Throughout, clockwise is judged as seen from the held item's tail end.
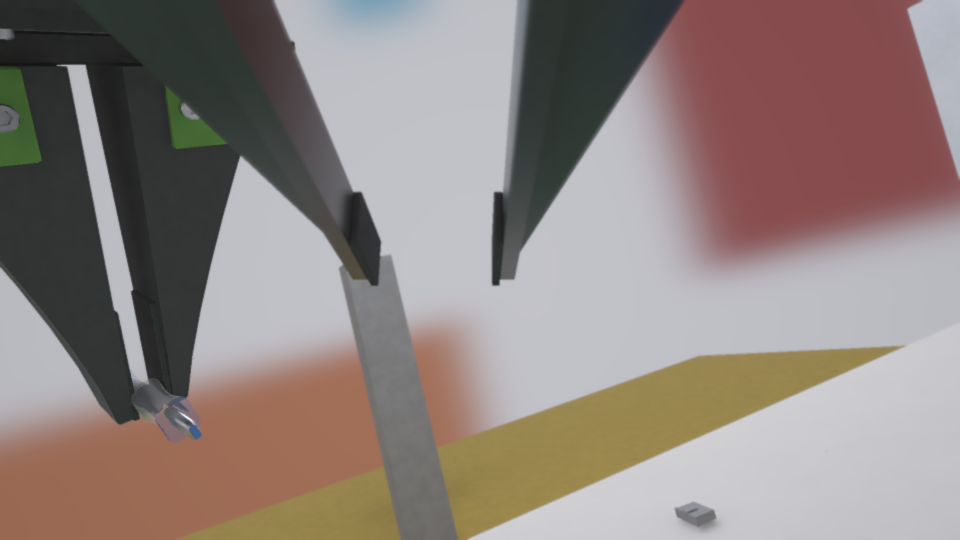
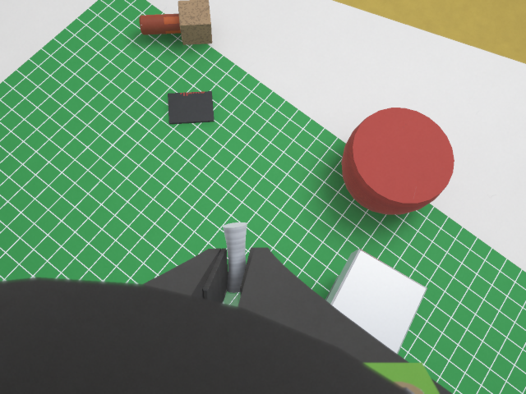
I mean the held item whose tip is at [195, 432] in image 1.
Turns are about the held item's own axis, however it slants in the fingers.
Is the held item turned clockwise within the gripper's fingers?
yes
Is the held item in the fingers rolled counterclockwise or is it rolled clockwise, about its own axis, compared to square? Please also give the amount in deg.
clockwise, 18°
